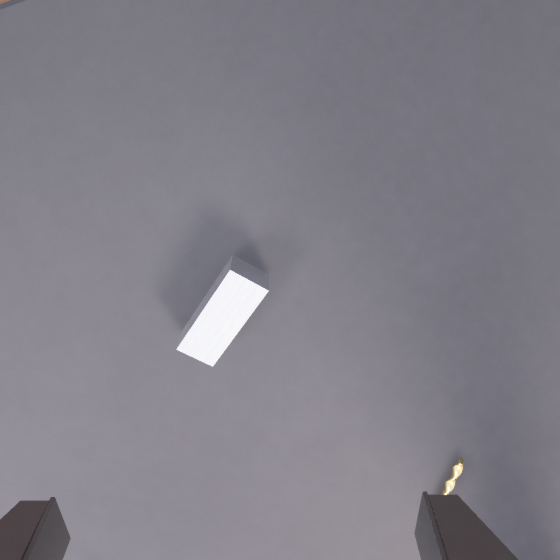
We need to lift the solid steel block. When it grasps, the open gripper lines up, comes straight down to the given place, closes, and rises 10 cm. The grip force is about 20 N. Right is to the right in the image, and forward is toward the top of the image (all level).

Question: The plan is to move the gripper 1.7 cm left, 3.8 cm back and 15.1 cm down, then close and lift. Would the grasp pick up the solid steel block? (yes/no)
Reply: yes
